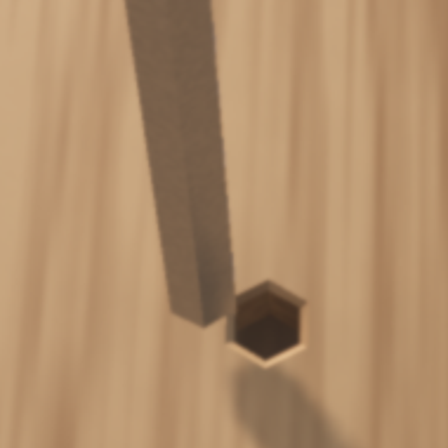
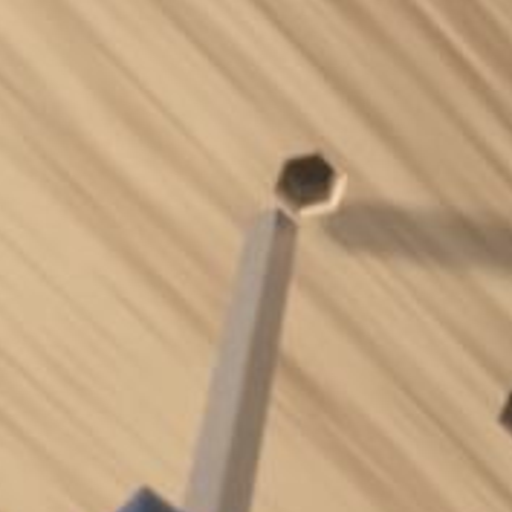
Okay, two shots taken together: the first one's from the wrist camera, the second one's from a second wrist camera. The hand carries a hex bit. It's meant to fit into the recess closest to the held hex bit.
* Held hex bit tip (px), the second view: (271, 232)
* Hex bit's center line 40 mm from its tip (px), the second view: (223, 469)
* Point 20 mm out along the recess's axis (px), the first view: (256, 197)
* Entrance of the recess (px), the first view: (266, 323)
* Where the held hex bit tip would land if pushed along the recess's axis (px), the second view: (272, 212)
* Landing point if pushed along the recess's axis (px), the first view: (206, 317)
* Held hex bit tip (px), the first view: (203, 296)
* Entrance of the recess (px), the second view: (310, 184)
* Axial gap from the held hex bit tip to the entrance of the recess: 3.9 mm
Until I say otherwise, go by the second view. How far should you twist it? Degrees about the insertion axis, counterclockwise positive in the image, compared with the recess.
-5
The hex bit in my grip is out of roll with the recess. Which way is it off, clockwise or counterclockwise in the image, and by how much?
Counterclockwise, by 5°.
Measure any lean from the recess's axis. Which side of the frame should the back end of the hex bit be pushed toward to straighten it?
Right
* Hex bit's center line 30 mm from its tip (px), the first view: (173, 36)
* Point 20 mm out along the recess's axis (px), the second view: (308, 297)
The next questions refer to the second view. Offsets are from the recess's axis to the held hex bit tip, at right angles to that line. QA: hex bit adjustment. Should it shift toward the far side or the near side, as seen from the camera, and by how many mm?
Near side, 2.5 mm
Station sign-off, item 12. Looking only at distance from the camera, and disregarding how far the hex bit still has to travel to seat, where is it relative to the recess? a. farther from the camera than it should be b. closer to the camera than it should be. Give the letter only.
a
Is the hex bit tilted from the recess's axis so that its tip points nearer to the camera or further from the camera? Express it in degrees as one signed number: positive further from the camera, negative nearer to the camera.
+3
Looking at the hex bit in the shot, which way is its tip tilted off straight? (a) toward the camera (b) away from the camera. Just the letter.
b
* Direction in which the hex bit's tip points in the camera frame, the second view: [0.13, -0.49, 0.86]
